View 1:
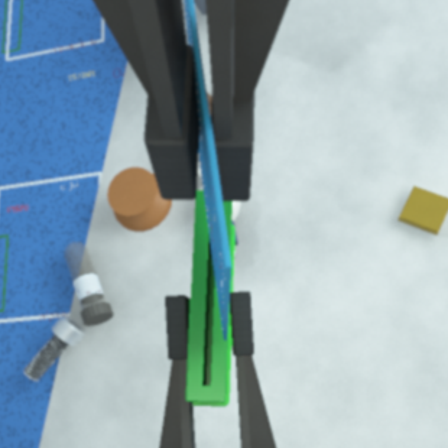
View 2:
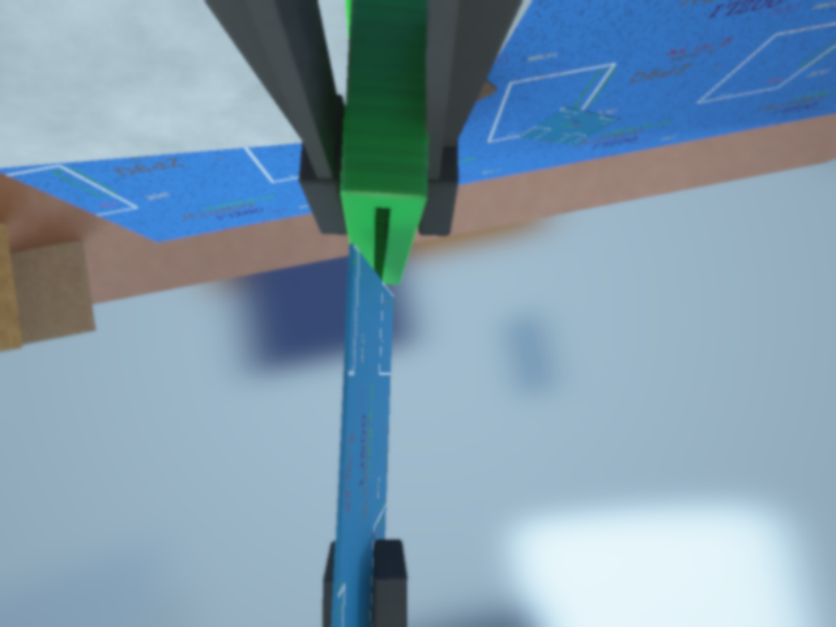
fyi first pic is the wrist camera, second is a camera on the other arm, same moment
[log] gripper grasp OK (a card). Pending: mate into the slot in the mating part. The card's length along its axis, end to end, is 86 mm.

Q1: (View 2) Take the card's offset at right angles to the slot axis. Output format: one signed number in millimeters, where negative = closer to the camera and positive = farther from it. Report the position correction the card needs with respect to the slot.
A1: -11.9
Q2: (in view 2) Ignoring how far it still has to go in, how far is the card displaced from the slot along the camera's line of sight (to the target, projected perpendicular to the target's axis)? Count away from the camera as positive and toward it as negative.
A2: +11.9 mm
